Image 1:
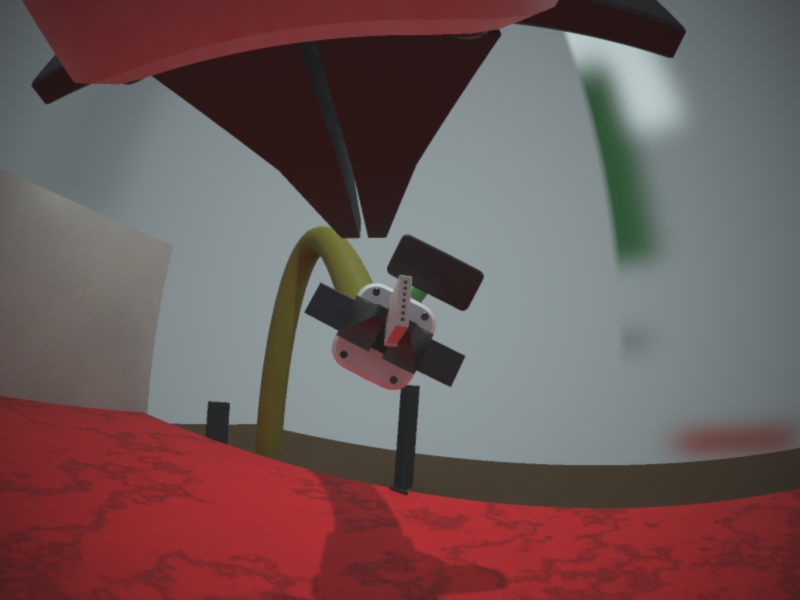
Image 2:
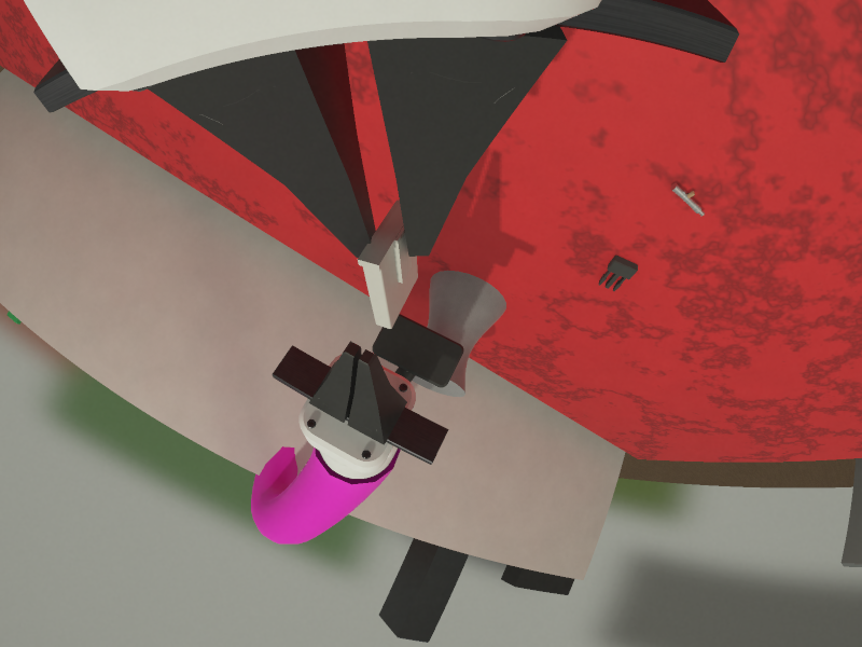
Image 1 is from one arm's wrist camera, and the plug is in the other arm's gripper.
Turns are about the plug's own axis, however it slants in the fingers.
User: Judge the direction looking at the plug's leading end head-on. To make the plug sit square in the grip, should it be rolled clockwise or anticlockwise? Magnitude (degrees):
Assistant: clockwise, 21°
